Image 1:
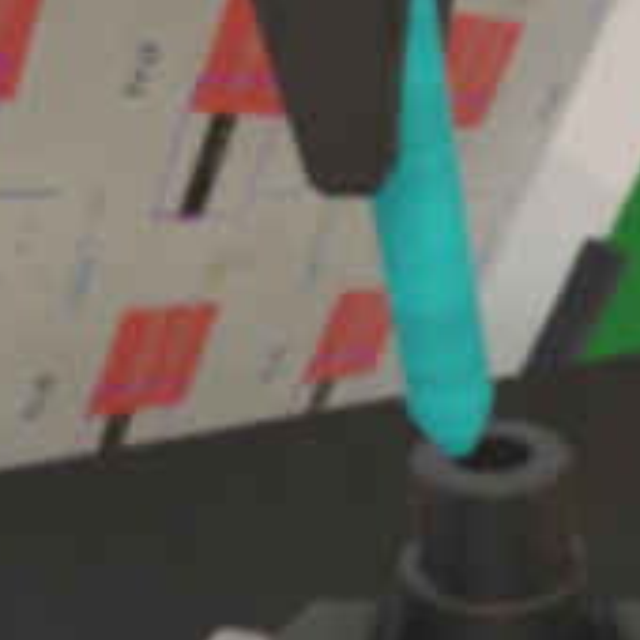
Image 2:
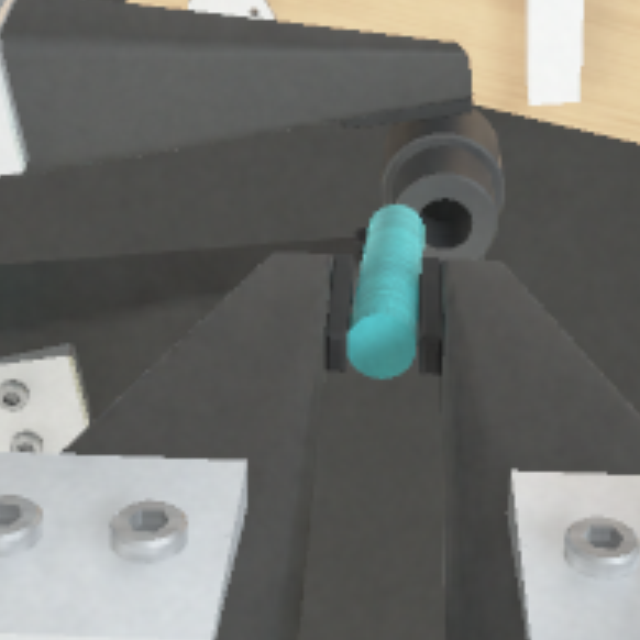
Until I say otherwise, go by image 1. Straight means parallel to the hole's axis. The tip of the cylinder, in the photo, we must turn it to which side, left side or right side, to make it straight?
left

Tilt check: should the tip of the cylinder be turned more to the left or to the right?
left

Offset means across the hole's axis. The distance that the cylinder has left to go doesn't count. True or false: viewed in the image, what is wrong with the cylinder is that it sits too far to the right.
False

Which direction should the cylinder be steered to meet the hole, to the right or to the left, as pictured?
It should be steered to the right.

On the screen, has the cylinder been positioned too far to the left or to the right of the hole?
It has been positioned too far to the left.

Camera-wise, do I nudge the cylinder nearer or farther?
farther
